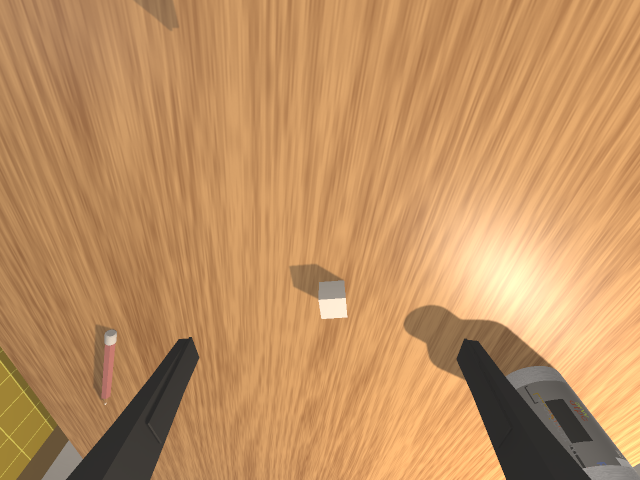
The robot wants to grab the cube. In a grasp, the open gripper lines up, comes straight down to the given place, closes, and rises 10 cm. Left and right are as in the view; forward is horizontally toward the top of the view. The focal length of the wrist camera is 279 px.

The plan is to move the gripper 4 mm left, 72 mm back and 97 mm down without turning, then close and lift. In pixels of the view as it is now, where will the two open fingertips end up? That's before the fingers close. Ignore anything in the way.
(258, 303) and (382, 304)

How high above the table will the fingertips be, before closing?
7 mm

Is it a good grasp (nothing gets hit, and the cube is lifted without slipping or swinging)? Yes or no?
Yes
